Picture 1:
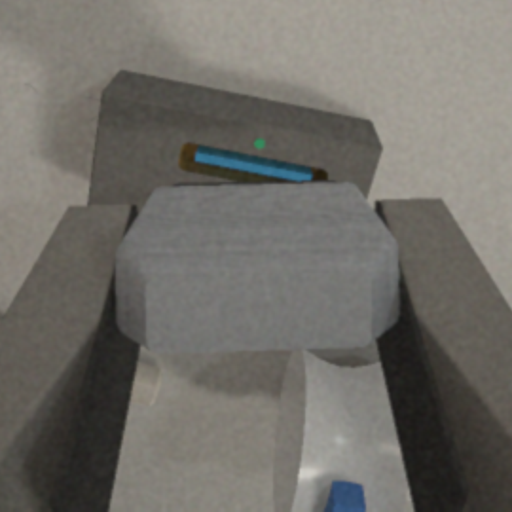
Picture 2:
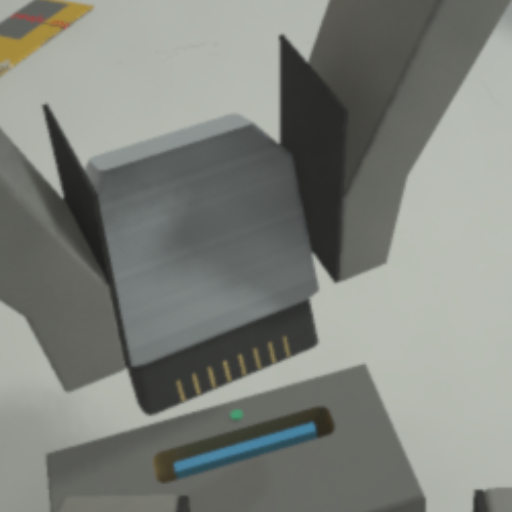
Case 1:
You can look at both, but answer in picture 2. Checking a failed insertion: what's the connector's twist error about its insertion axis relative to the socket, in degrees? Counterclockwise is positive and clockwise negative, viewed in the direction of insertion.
13°
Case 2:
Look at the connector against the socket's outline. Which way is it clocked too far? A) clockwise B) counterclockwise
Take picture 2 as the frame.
B
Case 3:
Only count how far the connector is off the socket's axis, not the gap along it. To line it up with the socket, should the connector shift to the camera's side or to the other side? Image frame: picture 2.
the camera's side
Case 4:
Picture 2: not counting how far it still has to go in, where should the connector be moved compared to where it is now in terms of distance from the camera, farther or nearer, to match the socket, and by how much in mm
nearer, 3 mm
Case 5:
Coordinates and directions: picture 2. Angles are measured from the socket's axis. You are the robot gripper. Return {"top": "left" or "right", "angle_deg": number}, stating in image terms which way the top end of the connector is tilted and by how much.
{"top": "left", "angle_deg": 2}
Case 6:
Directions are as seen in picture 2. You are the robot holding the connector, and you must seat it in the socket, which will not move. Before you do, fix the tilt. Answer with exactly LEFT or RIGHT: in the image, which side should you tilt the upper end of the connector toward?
RIGHT
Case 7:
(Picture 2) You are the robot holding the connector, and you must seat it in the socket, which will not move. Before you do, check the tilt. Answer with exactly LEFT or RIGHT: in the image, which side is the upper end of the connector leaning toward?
LEFT
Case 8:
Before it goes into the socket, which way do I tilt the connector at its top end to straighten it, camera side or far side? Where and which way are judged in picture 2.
Camera side
